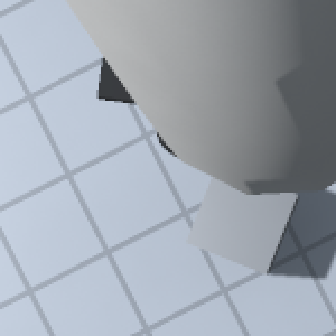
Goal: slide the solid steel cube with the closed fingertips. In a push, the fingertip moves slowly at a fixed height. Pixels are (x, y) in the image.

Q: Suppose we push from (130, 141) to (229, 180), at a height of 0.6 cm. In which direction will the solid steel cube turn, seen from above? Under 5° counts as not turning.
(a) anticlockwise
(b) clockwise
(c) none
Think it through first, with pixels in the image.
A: In the image, it goes mostly right.
The center of mass is at (244, 220).
The push's line passes above the center of mass.
Pushing right, above the center of mass, turns it clockwise.
Answer: b
